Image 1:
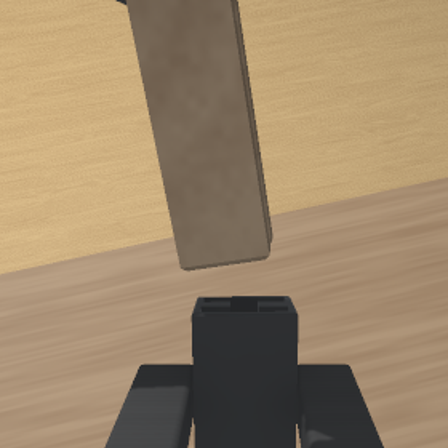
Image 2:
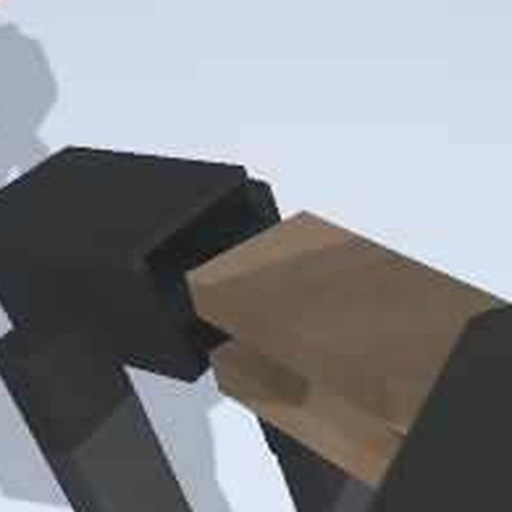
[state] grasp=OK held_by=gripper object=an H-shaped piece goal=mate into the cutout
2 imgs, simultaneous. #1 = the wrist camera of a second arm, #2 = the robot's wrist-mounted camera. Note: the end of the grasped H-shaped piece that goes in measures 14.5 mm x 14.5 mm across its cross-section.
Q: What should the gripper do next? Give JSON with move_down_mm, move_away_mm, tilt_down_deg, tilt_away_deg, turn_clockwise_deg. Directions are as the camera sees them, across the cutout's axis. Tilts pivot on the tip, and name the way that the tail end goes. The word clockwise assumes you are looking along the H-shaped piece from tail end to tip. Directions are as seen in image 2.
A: {"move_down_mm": -1.7, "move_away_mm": 1.8, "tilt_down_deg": -11, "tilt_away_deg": 2, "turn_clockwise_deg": -6}
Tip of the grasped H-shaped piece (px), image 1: [229, 256]
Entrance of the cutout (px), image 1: [244, 303]
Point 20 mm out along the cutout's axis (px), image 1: [244, 183]
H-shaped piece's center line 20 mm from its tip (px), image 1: [208, 132]
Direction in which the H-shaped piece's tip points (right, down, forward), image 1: [0.16, 0.91, 0.39]
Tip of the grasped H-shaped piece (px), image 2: [256, 297]
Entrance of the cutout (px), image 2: [220, 274]
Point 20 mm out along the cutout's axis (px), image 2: [355, 299]
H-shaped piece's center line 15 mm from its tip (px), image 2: [350, 347]
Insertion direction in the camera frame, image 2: [-0.83, -0.10, 0.55]
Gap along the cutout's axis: 8 mm
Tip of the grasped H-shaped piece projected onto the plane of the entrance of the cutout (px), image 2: [204, 287]
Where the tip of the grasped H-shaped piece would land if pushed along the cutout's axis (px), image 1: [230, 304]
